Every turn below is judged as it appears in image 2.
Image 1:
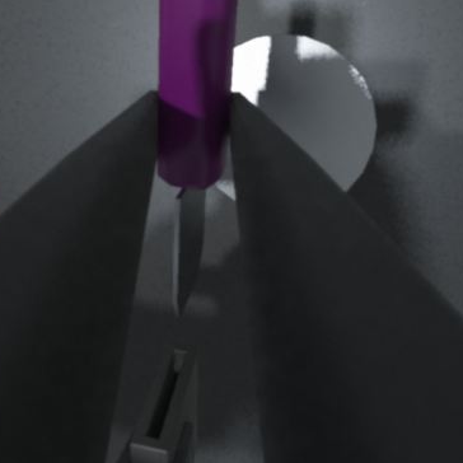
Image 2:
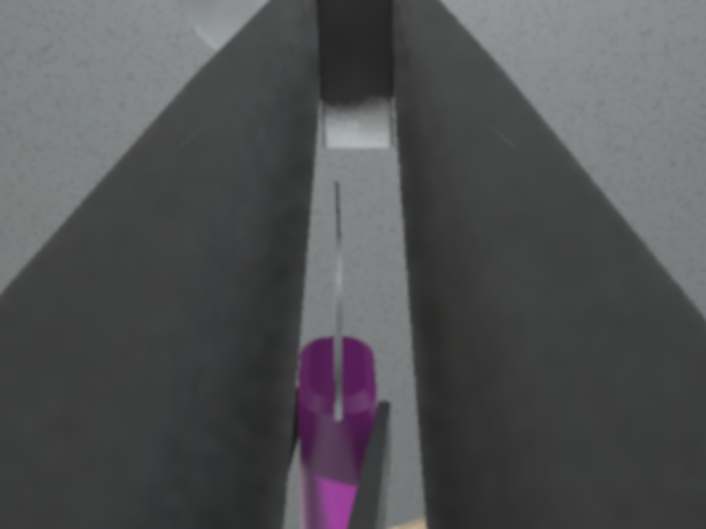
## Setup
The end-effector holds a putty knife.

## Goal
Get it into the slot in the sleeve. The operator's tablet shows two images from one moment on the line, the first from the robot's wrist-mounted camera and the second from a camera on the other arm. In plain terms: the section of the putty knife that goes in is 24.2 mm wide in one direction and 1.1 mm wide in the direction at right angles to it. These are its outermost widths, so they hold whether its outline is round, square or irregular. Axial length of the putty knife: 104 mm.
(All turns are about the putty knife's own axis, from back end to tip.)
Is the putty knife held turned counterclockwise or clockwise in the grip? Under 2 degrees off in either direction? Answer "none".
counterclockwise

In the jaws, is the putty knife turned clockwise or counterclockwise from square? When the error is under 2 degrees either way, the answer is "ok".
counterclockwise
